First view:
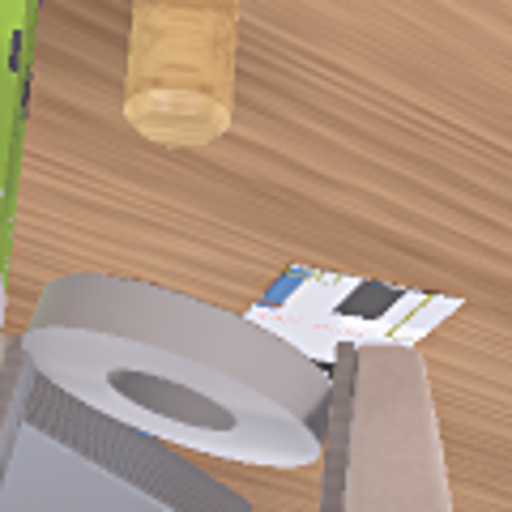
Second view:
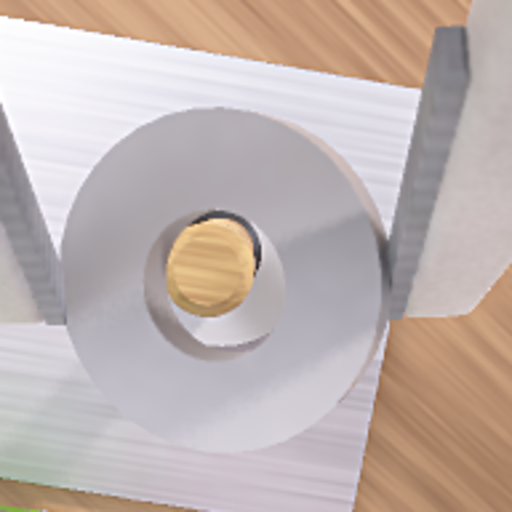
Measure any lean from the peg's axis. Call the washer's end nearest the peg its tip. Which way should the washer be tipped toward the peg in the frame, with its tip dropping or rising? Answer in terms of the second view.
dropping
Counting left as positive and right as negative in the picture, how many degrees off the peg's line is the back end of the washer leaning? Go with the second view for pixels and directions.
17°
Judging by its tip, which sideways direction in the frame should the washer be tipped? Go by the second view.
Left
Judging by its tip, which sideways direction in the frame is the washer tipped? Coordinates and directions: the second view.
Right
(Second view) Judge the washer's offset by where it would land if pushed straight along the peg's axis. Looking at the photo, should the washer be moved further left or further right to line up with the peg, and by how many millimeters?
Further left, 3.3 mm
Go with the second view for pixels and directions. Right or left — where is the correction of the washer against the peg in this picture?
Left
